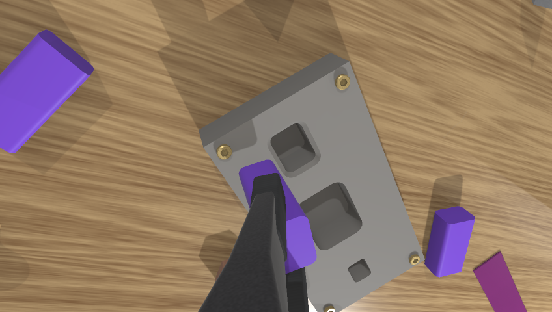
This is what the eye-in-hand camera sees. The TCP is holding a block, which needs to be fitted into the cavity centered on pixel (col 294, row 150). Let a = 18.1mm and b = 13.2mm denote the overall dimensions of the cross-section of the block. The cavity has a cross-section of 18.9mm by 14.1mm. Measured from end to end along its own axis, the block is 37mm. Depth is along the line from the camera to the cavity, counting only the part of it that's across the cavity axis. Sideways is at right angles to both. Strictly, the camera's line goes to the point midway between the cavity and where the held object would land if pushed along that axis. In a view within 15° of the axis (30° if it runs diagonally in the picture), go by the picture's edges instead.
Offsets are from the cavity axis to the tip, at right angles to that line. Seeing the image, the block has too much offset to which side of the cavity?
The left
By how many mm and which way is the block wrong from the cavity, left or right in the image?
18 mm left
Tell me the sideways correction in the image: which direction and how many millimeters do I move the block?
Right, 18 mm
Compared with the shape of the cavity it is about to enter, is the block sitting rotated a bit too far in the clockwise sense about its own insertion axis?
Yes
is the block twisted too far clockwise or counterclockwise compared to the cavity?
clockwise
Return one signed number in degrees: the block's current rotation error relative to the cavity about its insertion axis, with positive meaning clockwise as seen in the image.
13.9
